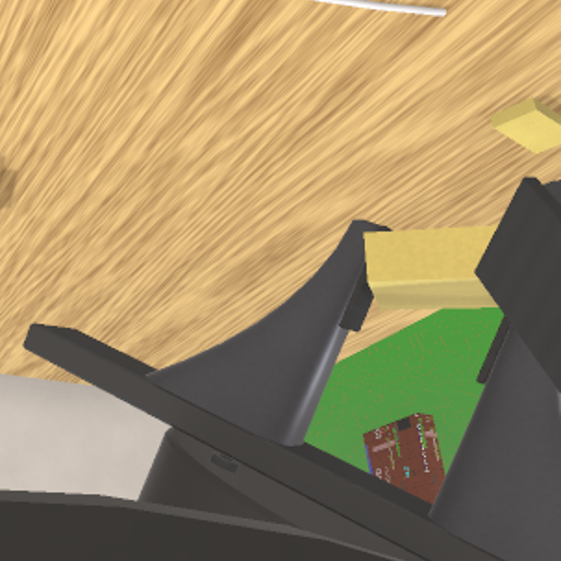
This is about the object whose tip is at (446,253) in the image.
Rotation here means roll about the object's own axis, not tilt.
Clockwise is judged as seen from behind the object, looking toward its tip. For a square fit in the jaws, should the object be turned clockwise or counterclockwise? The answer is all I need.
Counterclockwise

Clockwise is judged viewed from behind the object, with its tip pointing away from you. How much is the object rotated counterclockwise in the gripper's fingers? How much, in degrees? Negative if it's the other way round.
-25.5

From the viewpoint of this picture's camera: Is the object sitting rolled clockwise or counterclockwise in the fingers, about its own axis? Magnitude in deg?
Counterclockwise, 25.5°

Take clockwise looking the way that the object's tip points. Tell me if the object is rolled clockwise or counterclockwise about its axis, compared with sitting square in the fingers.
Clockwise
